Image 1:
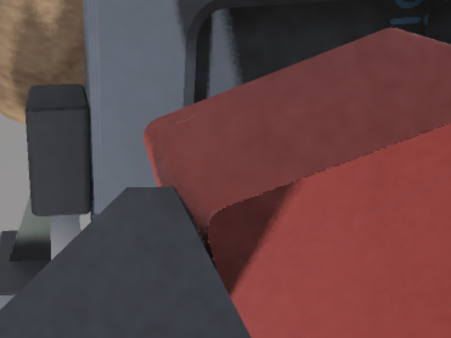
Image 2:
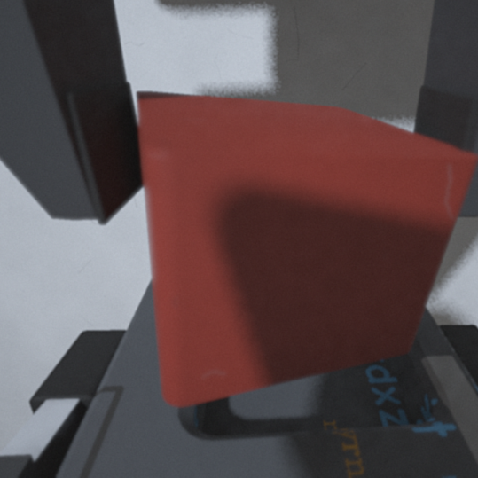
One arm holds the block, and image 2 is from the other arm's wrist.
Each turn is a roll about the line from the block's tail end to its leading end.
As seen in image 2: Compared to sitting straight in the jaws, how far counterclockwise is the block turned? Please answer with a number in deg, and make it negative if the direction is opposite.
19.2
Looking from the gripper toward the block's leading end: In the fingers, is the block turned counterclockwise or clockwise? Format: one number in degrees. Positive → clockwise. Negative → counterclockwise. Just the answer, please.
-19.2
